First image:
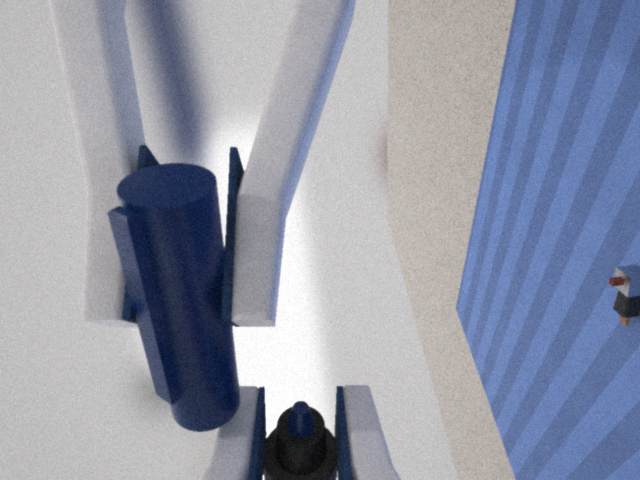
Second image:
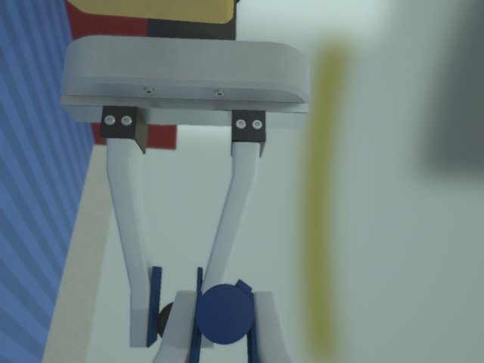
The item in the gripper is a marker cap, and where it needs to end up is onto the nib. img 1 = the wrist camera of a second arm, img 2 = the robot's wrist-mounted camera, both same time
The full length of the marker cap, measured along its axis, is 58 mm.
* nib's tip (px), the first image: (300, 407)
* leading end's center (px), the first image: (206, 402)
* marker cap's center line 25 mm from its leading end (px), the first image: (193, 325)
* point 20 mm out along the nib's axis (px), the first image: (301, 348)
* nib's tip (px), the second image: (172, 320)
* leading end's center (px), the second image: (224, 324)
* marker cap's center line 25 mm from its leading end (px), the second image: (224, 320)
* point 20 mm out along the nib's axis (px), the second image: (165, 316)
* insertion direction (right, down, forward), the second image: [-0.04, 0.41, 0.91]
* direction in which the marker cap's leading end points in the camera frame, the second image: [-0.04, 0.41, 0.91]
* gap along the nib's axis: 0.2 mm
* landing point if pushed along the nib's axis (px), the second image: (224, 324)
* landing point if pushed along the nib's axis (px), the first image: (206, 402)
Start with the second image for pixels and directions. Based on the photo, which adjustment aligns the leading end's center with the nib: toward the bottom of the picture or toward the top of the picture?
up
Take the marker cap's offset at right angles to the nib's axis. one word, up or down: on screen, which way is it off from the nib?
down
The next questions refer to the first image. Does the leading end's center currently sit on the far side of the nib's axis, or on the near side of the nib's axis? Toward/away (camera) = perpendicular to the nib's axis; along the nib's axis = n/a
far side
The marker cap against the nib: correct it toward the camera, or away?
toward the camera
